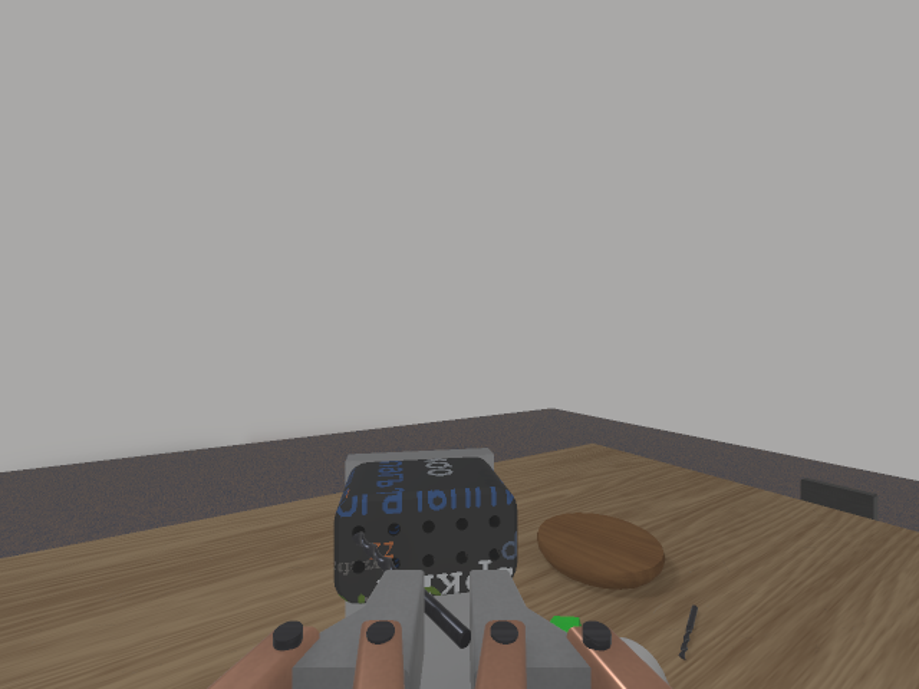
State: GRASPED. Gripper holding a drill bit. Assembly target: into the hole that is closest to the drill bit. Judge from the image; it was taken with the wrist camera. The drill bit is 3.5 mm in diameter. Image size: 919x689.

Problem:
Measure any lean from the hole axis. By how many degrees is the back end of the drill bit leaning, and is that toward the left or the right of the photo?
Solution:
28°, toward the right.
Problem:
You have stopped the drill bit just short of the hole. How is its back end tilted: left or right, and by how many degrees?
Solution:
Right, 28°
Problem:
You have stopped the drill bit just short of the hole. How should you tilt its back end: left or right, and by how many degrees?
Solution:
Left, 28°
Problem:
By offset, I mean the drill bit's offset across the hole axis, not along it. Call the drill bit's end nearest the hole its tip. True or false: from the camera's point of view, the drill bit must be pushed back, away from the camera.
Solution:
True
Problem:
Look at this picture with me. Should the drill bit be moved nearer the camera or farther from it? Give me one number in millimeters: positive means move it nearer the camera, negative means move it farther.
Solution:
-1 mm
